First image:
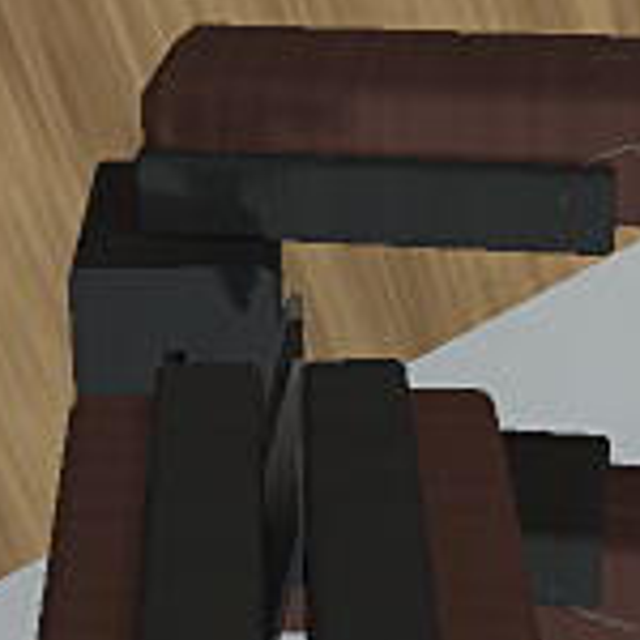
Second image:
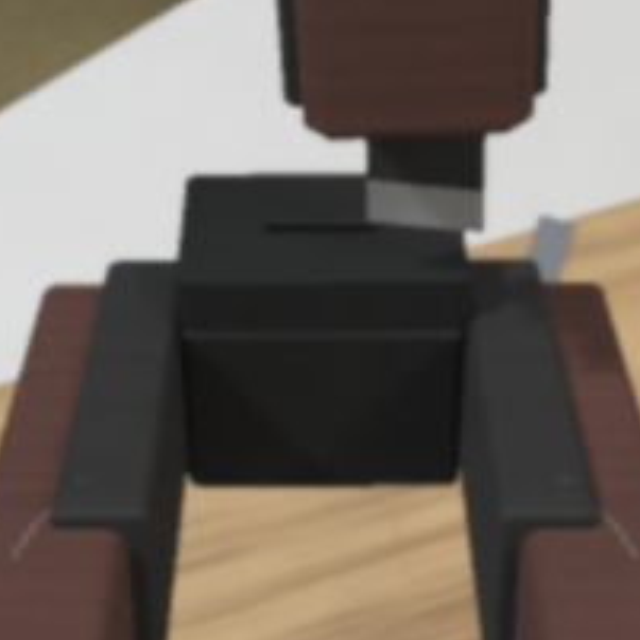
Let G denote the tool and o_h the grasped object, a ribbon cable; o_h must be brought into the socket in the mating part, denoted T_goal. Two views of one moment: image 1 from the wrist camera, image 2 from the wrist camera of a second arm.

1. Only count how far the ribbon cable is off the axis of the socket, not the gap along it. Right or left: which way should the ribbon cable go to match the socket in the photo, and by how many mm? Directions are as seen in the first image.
Left, 8 mm
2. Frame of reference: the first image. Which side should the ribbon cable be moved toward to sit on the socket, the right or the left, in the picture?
left
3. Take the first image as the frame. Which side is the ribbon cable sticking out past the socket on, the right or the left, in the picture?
right
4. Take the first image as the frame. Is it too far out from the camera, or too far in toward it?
Too far in toward the camera, 9 mm.
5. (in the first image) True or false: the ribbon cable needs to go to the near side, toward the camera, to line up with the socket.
False
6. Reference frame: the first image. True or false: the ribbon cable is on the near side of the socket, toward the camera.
True
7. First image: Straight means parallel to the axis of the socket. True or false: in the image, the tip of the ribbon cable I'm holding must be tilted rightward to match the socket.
True
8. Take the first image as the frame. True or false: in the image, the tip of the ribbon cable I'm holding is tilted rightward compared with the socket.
False
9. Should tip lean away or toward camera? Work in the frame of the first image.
away
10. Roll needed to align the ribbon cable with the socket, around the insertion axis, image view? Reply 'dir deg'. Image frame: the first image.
ccw 14
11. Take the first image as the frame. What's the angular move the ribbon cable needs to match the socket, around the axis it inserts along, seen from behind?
14 degrees counterclockwise
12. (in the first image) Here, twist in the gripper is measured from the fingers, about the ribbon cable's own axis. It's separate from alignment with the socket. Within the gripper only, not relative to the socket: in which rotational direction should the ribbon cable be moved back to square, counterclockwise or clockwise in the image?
Counterclockwise
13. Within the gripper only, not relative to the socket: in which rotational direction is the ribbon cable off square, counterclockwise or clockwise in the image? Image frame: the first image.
Clockwise
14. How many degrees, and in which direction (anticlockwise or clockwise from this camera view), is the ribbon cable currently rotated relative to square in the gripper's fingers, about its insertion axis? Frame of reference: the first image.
14°, clockwise
